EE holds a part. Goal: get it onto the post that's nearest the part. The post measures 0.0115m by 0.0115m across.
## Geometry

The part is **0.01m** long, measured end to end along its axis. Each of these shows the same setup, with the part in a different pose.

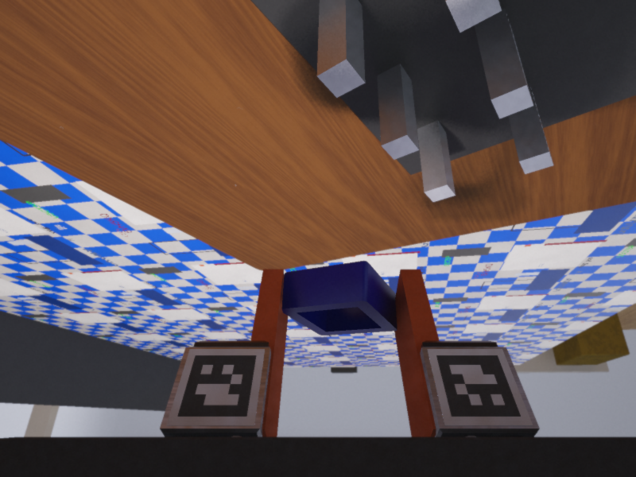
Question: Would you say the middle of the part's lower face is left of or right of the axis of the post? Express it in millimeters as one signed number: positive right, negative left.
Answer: 0.1
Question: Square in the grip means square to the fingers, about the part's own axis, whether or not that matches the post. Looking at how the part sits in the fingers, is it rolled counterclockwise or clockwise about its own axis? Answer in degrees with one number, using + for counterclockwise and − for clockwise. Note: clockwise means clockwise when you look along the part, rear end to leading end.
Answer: 27
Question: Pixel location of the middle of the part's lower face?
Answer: x=342, y=283

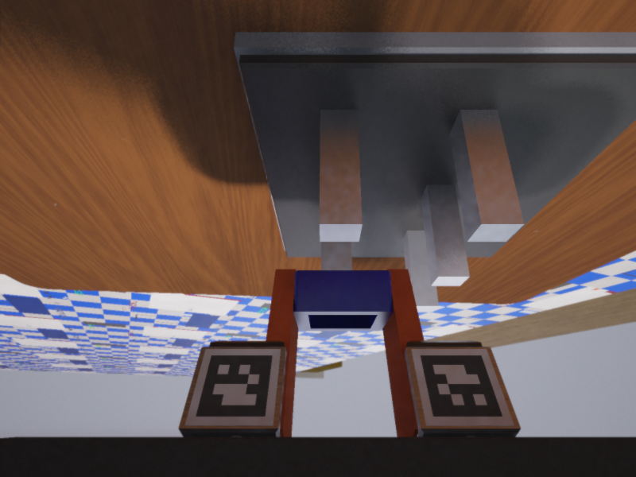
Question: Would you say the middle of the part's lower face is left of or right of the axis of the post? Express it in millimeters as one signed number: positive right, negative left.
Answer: 0.0
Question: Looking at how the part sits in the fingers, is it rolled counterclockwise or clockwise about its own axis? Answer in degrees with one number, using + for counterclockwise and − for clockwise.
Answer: 0
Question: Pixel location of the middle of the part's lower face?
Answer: x=341, y=284

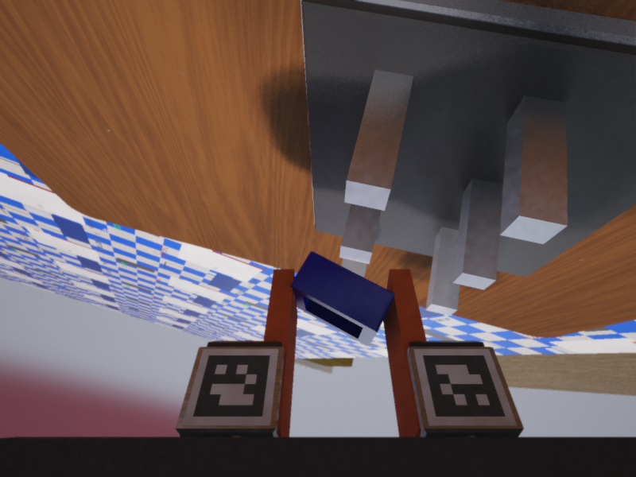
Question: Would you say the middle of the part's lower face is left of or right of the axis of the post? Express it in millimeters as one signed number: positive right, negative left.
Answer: 1.0
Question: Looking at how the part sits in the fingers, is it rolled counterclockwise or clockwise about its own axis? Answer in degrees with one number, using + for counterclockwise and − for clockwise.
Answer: 0
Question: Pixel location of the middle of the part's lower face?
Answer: x=349, y=285

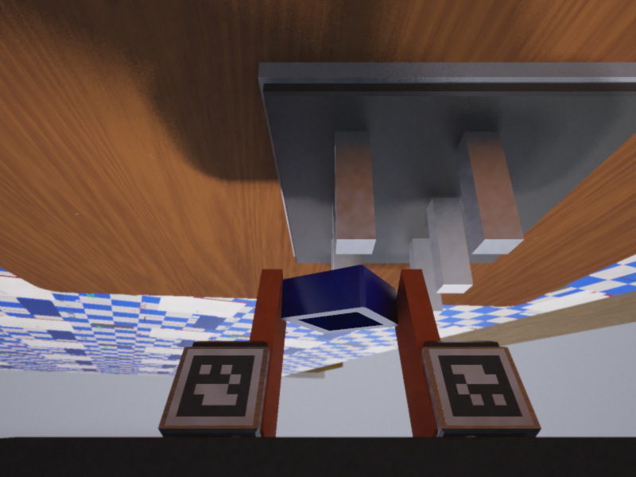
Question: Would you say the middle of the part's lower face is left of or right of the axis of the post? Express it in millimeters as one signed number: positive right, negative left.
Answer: -4.2
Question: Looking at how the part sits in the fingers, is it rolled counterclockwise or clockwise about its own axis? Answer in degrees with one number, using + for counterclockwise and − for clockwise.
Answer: 30
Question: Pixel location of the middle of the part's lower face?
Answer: x=341, y=284

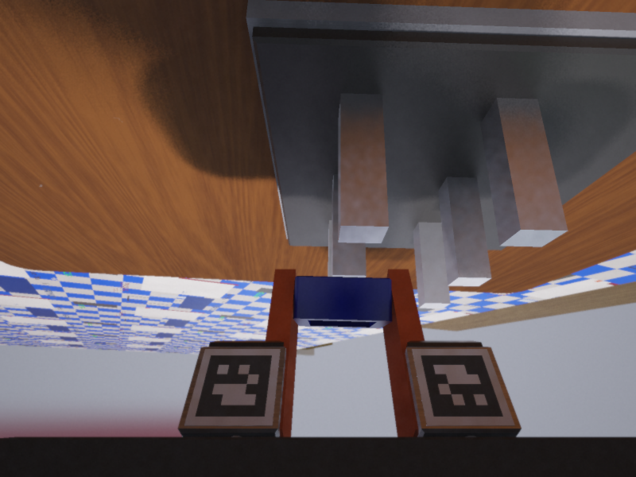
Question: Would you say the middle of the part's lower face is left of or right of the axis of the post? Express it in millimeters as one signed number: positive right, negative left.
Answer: -5.5
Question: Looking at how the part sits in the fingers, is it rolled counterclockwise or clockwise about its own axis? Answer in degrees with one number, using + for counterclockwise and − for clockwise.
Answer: 0
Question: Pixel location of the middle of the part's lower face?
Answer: x=341, y=285

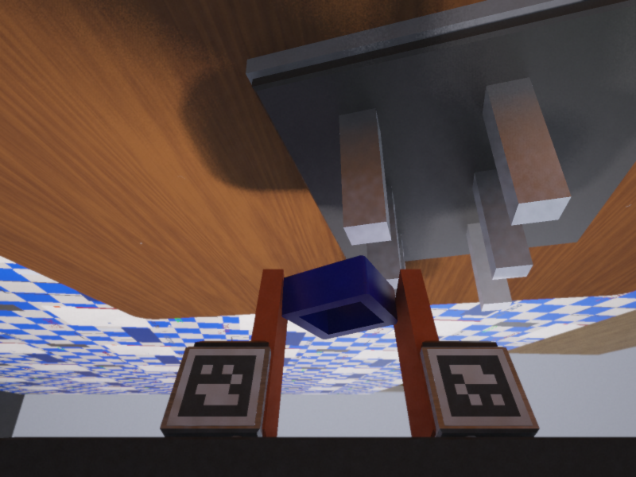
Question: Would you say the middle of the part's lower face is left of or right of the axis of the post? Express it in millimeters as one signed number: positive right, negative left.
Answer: -8.3
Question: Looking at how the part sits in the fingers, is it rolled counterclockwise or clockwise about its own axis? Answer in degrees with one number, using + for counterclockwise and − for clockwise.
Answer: 27
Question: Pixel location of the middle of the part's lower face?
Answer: x=340, y=283

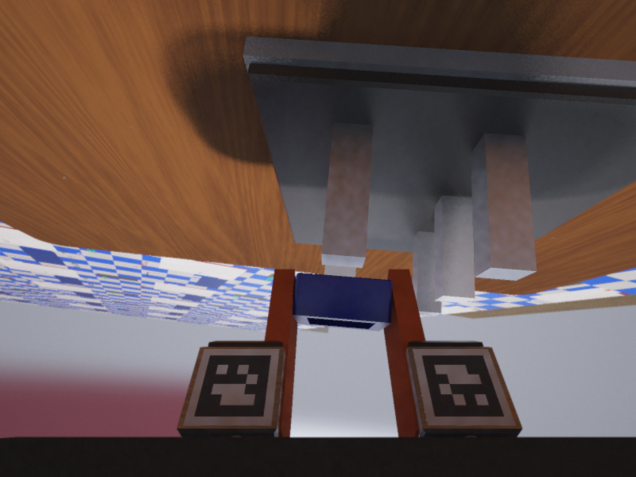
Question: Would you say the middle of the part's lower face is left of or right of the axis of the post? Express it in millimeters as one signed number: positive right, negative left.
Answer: 0.5
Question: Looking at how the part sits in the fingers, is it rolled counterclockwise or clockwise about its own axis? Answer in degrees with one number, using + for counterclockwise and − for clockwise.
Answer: 0
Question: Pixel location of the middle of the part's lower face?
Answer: x=342, y=285

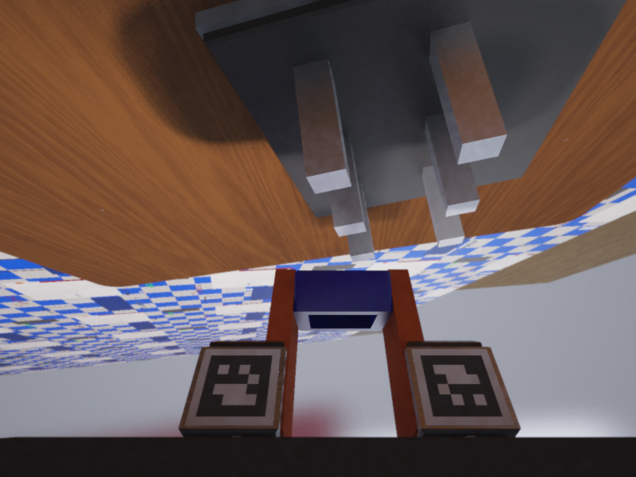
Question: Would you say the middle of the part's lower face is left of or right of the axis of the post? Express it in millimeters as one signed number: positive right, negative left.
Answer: -0.9
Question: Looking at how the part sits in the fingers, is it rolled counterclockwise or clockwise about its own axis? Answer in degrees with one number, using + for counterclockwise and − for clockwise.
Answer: 0
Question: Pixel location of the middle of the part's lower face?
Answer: x=341, y=284
